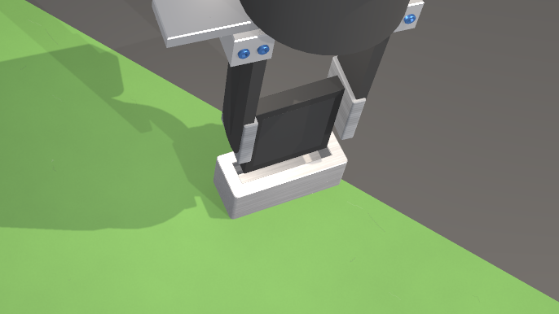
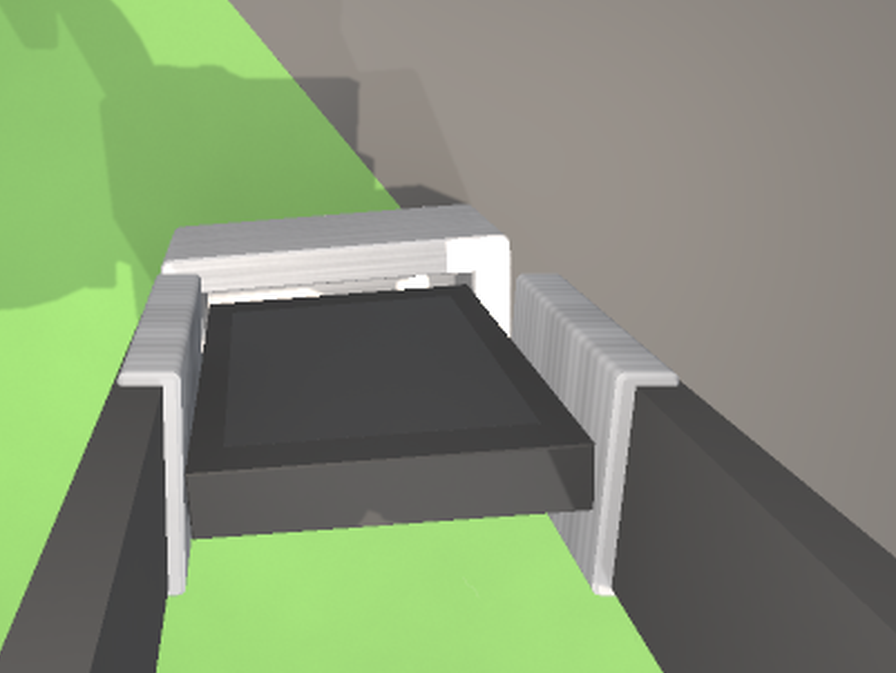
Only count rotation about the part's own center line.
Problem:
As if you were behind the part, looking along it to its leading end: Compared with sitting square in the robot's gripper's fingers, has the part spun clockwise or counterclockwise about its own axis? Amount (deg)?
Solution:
5 degrees counterclockwise
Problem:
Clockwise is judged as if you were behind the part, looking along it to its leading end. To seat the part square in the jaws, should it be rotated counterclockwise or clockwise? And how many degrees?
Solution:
5 degrees clockwise
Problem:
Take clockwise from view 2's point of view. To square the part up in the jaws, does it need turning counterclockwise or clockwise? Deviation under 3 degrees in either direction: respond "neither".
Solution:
clockwise
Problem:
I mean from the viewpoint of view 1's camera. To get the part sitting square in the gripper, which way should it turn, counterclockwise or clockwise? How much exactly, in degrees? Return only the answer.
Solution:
5 degrees clockwise
